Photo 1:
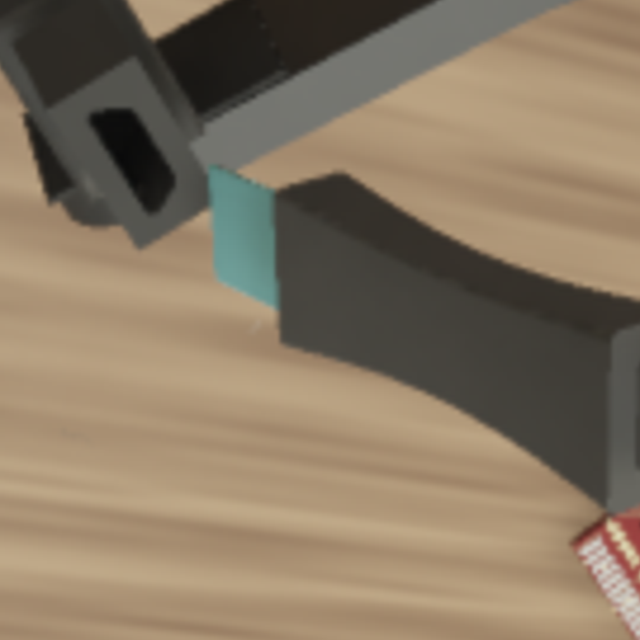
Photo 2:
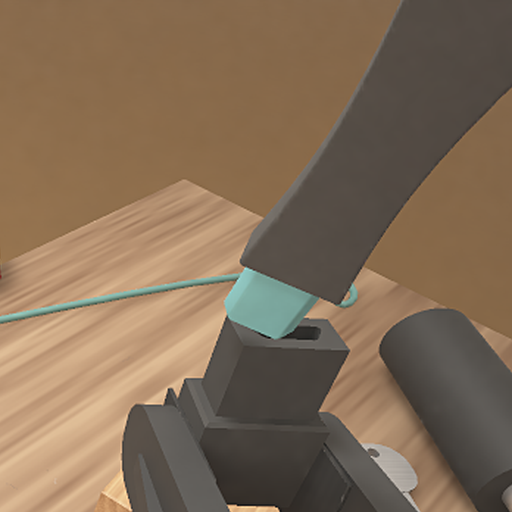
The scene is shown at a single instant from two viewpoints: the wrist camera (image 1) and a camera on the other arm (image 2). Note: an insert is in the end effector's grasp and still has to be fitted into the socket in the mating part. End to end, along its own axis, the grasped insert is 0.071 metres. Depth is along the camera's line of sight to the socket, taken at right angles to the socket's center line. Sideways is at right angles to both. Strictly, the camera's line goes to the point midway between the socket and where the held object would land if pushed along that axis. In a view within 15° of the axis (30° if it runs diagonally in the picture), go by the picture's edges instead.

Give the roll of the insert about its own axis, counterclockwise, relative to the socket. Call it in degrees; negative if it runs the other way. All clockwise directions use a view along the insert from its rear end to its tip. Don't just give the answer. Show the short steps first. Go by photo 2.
Across its tip, its midline runs from (222, 309) to (288, 337)
Matched to the socket, that would run from (220, 321) to (288, 324)
So it's rolled about 28° clockwise
Answer: -28
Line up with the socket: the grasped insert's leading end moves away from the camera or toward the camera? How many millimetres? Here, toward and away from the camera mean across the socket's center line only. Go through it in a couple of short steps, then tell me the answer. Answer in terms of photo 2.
Photo 2: tip at (254, 323), socket at (286, 332)
Photo 1: tip at (224, 218), socket at (136, 156)
Let g be the gap along the axis, d the offset away from photo 2's camera, and s the offset to the right in photo 2
s ≈ -3.3 mm
In photo 2 it looks -0.2 mm out along the axis: 0.87 g + 0.49 d + 0.01 s = -0.2
In photo 1 it looks 2.7 mm across the axis (right is positive): -0.88 d + 0.48 s = 2.7
Solving: g = 2.5 mm, d = -4.9 mm
Answer: away, 4.9 mm
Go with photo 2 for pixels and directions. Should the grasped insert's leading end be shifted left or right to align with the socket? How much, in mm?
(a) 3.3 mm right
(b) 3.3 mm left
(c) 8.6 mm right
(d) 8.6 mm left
a
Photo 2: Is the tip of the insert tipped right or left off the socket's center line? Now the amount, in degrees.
left, 10°
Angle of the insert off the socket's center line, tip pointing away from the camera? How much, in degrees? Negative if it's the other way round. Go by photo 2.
17
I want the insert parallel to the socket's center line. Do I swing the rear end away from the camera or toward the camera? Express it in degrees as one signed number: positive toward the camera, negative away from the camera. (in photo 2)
-17
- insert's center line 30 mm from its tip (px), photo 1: (558, 371)
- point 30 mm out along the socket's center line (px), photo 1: (289, 419)
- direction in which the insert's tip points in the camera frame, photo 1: [-0.54, -0.32, 0.77]
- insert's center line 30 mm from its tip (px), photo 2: (438, 66)
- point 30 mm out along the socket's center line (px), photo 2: (418, 36)
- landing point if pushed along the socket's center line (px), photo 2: (246, 343)
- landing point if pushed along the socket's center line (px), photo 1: (212, 199)
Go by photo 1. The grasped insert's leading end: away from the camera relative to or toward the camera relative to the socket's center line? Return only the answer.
away
